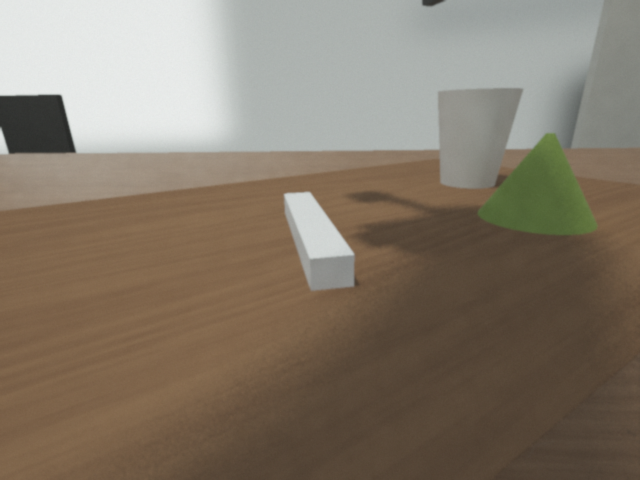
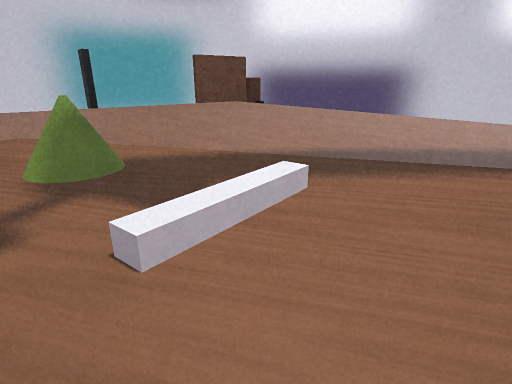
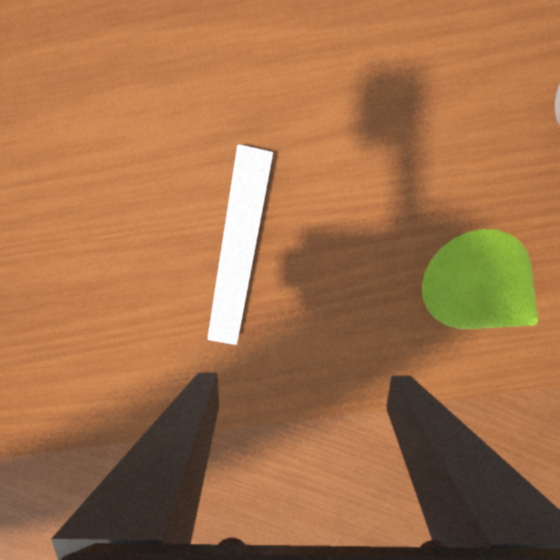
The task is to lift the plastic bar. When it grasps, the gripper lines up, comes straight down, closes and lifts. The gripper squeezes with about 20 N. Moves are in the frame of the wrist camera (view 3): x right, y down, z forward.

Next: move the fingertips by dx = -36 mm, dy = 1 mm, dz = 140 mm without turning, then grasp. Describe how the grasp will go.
It's held firmly, and lifts cleanly.
